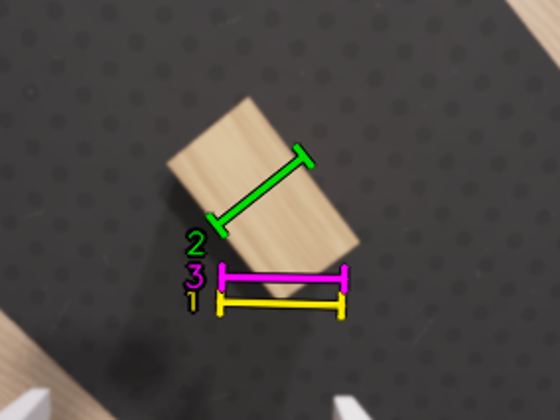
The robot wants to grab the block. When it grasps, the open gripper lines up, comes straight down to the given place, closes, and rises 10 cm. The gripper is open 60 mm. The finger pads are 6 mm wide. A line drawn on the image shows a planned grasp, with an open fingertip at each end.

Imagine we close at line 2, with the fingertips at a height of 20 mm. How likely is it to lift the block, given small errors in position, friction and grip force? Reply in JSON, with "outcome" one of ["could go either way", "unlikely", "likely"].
{"outcome": "likely"}
